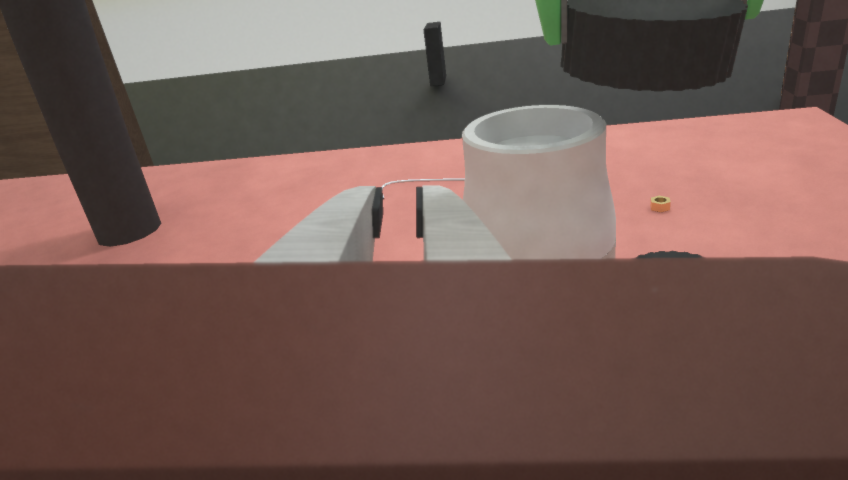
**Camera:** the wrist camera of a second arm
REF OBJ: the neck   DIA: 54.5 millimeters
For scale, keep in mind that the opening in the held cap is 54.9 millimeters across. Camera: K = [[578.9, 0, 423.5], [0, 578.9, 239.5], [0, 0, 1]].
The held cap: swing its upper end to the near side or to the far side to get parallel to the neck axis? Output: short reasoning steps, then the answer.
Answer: If it were straight, the held cap would be seen about 76° from end-on
It's seen about 75° from end-on
Its upper end leans 76 - 75 = 1° to the near side, so its bottom points to the far side
Final answer: far side
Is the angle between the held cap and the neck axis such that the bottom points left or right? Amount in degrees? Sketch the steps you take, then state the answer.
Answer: Bottom at [642, 66]
20 mm back along its center line: [652, 8]
If it were straight, that would be at [645, 8]
The difference has a component of 6.1 px right
At about 3.09 px/mm, that's 6.1 / 3.09 = 2.0 mm
Its upper end leans asin(2.0 / 20) = 6° that way, so its bottom points left
Final answer: 6 degrees left
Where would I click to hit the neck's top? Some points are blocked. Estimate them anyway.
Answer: [532, 125]
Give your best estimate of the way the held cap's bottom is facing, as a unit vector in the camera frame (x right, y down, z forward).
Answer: [0.04, 0.85, 0.53]
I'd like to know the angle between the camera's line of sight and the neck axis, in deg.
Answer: 72
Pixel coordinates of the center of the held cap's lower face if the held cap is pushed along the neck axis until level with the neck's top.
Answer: [640, 112]
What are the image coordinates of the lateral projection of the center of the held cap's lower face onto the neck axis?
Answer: [530, 80]
